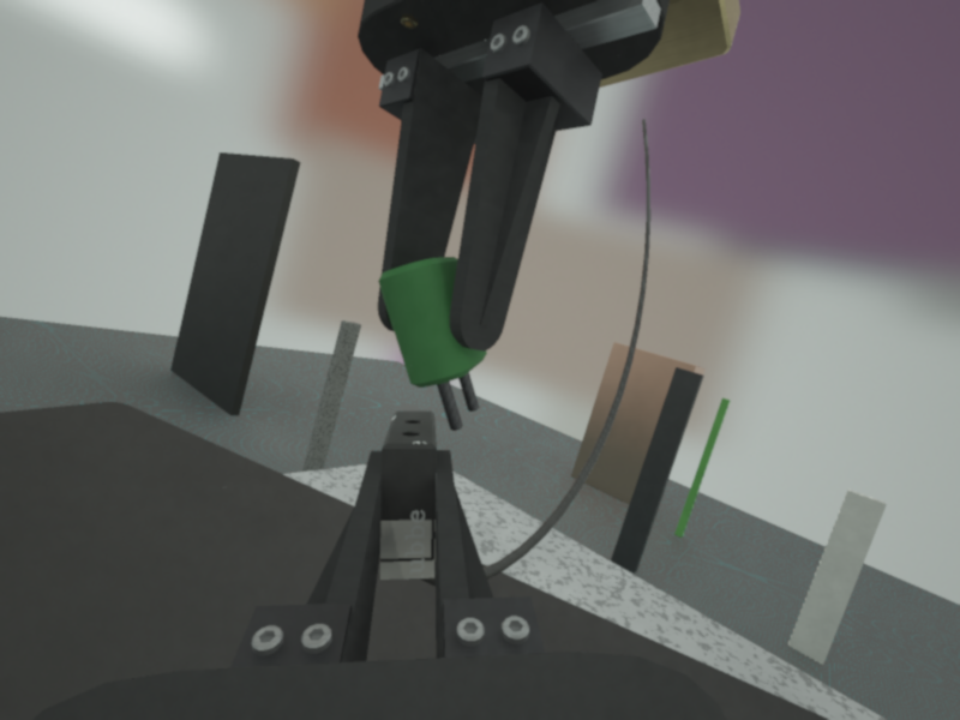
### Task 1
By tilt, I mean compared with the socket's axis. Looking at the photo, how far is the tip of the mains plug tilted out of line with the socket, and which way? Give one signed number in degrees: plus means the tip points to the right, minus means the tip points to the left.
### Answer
18°
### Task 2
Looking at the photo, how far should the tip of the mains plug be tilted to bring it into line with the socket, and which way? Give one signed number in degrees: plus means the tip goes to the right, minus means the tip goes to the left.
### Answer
-18°
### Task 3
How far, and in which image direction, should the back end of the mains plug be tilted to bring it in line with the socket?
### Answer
18° to the right
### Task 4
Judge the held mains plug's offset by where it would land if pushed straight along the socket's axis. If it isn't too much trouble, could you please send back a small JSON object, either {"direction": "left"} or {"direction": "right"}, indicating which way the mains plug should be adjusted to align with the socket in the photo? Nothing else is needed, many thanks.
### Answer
{"direction": "left"}
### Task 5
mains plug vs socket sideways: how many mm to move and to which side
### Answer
18.4 mm, left
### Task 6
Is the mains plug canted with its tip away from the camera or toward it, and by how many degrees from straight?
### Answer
Tip away from the camera, 3°
